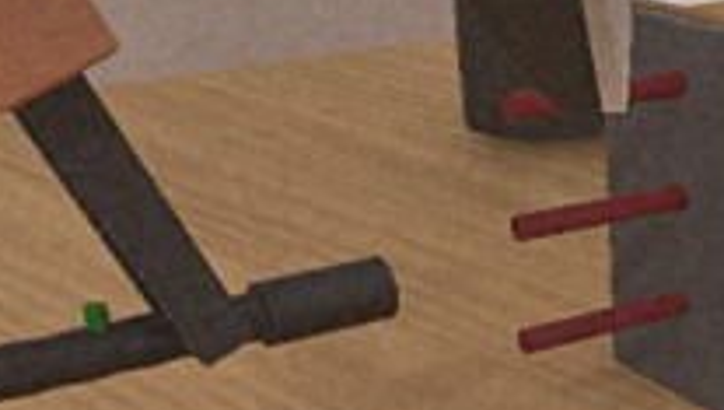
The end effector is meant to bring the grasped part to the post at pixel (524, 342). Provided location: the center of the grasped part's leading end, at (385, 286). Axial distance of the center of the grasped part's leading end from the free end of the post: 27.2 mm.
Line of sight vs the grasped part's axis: 68 degrees
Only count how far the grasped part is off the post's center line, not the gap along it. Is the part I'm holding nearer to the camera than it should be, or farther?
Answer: It's nearer than it should be.
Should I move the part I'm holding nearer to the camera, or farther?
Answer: I should move it farther.
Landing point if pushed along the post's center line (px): (515, 259)
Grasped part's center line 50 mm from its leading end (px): (101, 351)
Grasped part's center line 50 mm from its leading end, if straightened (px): (100, 347)
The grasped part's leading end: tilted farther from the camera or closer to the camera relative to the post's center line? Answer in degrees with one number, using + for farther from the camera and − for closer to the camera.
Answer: 0
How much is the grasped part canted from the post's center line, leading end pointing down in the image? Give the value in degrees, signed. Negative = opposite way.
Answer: -1
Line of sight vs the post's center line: 63 degrees
